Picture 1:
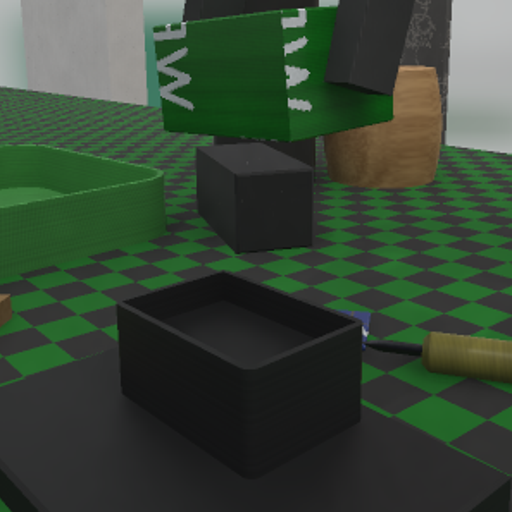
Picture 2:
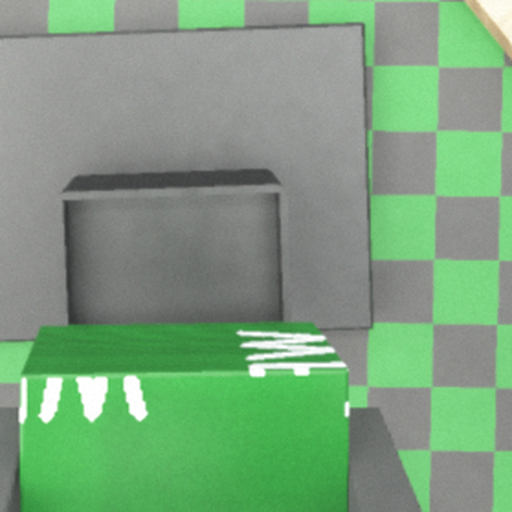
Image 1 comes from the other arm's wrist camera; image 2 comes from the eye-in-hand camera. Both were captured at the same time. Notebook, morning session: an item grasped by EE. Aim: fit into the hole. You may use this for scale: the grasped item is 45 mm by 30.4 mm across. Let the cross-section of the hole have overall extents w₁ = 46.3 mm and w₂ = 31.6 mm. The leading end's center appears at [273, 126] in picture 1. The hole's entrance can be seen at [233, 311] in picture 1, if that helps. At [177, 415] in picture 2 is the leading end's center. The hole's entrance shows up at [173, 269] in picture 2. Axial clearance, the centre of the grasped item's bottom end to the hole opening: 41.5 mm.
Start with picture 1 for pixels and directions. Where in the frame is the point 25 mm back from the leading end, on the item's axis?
[264, 15]
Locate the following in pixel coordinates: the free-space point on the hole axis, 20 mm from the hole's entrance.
[232, 227]
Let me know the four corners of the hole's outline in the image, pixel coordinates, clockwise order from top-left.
[121, 301], [223, 271], [356, 321], [249, 366]
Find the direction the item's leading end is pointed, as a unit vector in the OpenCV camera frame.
[0.09, 0.97, 0.22]
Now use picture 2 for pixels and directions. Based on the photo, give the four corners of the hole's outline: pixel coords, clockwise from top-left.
[62, 200], [279, 192], [284, 338], [68, 346]
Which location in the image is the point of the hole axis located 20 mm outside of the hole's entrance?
[173, 297]
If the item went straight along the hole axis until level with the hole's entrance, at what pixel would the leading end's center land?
[178, 330]
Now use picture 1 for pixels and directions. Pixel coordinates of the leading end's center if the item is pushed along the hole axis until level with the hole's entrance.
[274, 296]
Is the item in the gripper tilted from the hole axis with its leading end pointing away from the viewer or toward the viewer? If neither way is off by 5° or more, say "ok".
ok
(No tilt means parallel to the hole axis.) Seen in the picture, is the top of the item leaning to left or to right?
left
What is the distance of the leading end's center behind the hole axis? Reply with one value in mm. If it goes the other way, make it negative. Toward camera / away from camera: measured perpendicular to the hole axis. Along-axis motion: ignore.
+9.2
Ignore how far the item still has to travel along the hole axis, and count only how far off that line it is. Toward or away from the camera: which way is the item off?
Away from the camera
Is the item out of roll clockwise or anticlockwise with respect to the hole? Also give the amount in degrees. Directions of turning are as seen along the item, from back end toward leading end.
clockwise, 2°
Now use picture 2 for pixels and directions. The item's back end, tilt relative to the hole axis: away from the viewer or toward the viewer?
toward
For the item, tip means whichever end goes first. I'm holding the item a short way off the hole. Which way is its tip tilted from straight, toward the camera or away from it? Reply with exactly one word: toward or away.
away
